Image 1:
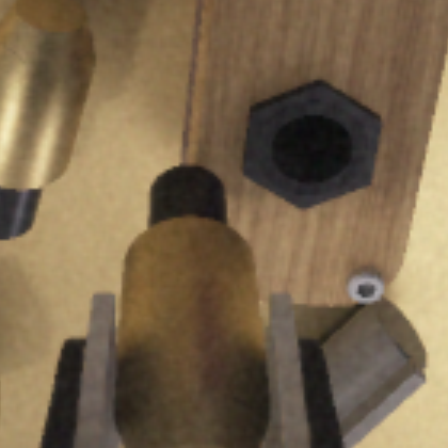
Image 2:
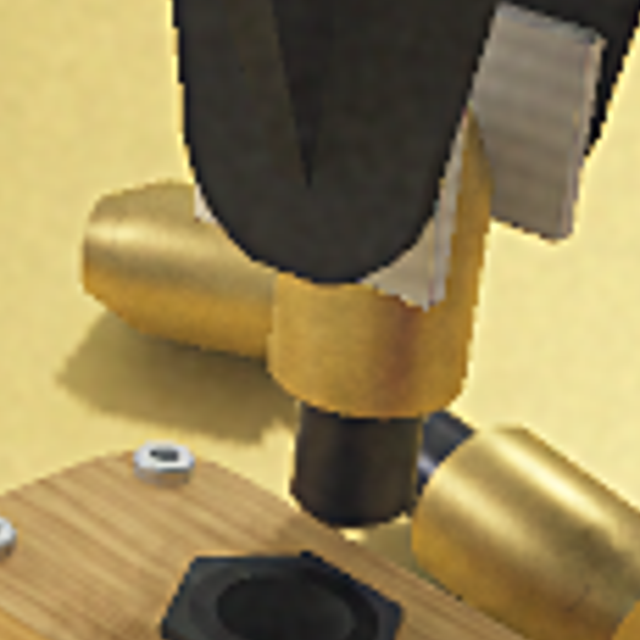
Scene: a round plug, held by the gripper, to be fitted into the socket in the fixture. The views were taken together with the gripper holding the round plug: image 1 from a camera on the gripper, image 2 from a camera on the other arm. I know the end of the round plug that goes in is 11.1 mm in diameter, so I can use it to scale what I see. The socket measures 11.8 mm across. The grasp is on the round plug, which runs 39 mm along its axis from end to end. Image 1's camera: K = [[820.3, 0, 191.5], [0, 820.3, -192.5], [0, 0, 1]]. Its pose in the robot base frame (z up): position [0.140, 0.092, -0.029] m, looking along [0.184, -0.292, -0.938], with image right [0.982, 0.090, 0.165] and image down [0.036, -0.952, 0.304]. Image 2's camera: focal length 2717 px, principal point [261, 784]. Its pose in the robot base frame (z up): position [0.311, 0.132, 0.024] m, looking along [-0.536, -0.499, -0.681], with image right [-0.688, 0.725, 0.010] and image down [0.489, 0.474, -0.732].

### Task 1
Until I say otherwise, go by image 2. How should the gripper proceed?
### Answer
Move the round plug 4.2 mm to the left and 18.5 mm toward the viewer. Then guide it straight in.
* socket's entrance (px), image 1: [311, 149]
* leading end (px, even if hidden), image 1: [187, 187]
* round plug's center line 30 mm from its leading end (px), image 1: [192, 391]
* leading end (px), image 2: [349, 509]
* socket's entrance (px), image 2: [284, 613]
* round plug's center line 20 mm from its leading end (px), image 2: [375, 307]
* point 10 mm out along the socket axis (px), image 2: [299, 511]
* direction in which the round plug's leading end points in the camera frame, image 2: [-0.09, 0.80, 0.59]
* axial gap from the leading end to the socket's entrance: 0.3 mm
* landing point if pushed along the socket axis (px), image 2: [348, 512]
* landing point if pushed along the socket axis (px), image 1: [187, 186]
